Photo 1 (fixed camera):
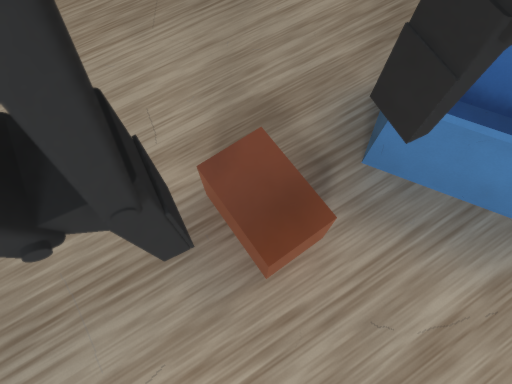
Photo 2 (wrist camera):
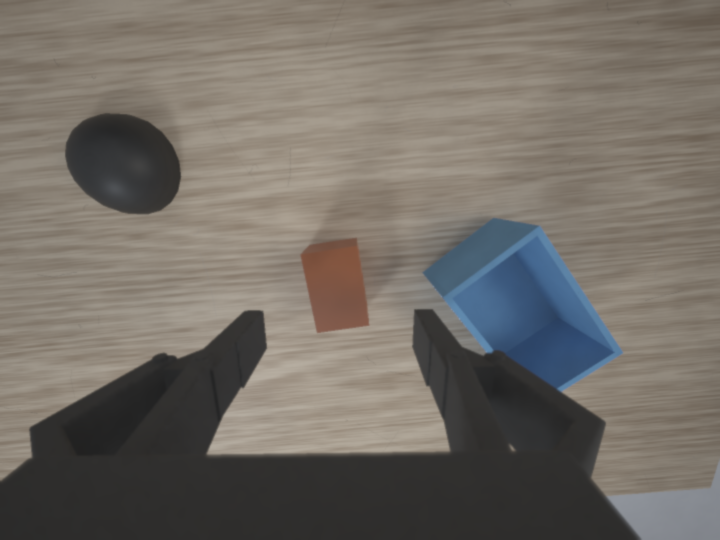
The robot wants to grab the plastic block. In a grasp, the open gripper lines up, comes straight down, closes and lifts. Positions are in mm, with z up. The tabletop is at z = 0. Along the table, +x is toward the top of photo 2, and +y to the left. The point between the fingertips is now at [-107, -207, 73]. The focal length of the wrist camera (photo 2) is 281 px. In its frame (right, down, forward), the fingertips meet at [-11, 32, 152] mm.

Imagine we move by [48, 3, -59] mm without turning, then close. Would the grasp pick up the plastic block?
No
